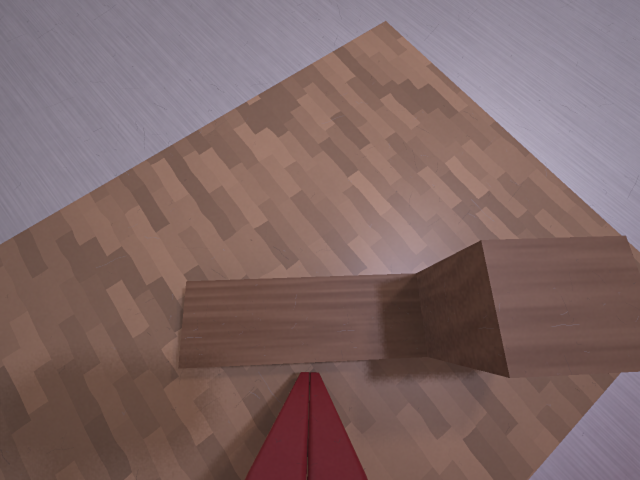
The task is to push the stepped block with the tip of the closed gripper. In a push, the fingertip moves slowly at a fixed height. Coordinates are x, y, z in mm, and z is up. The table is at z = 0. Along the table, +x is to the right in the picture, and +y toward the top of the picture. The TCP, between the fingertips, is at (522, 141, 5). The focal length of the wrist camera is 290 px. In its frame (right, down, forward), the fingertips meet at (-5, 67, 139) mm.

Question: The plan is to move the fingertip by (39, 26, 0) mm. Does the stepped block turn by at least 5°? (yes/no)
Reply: yes

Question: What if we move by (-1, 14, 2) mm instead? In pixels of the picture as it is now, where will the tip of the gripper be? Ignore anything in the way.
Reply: (307, 348)
